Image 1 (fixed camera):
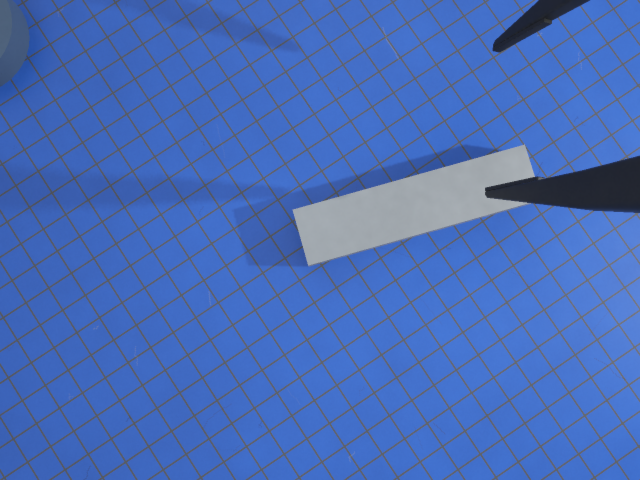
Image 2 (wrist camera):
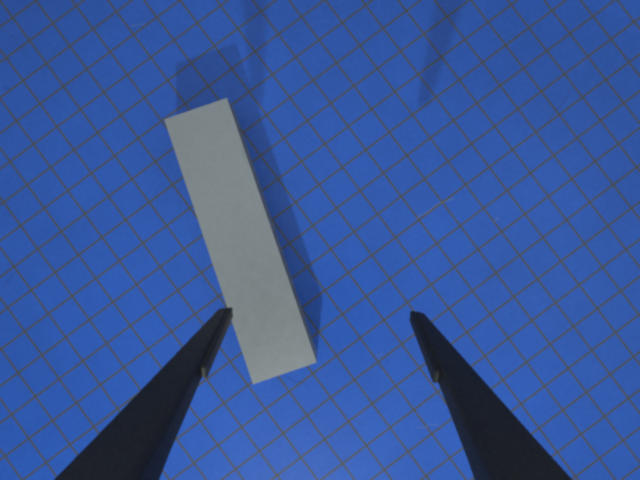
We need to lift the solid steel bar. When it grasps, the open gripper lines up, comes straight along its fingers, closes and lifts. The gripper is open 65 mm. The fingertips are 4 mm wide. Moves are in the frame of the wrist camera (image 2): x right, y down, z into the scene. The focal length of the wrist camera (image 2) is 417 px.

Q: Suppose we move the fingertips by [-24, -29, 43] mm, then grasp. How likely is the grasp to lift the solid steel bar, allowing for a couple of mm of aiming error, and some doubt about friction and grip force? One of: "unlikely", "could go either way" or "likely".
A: likely

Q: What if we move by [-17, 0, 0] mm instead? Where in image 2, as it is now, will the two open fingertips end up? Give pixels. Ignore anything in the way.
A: [187, 311] and [363, 315]

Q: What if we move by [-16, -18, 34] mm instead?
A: [212, 259] and [357, 262]
